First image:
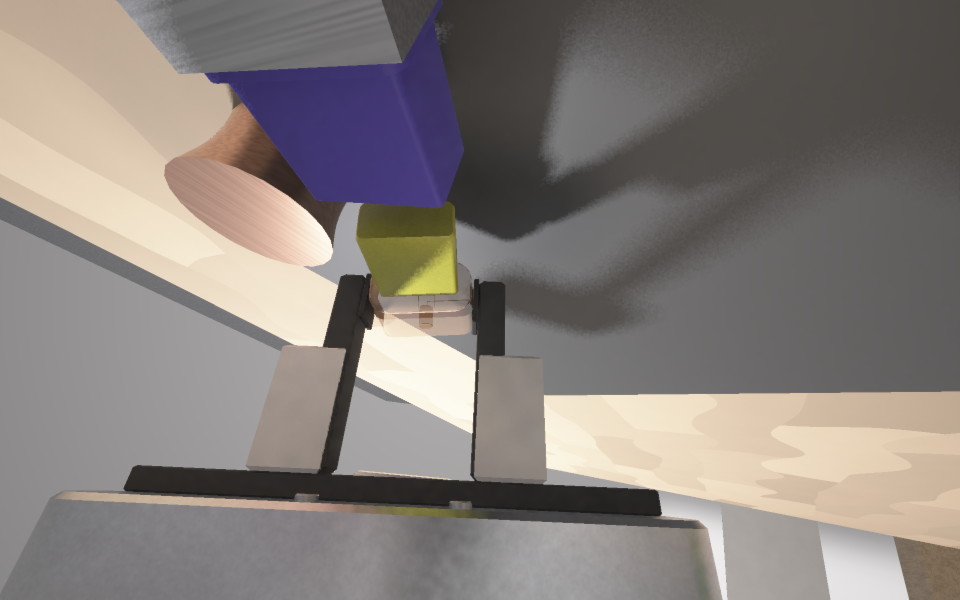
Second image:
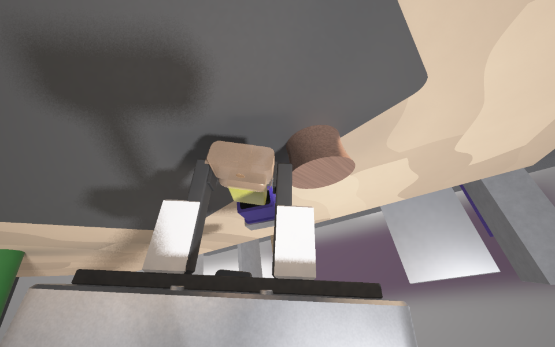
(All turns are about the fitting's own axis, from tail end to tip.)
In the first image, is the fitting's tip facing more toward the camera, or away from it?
toward
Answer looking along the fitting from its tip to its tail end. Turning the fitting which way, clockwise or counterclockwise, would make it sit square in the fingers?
clockwise
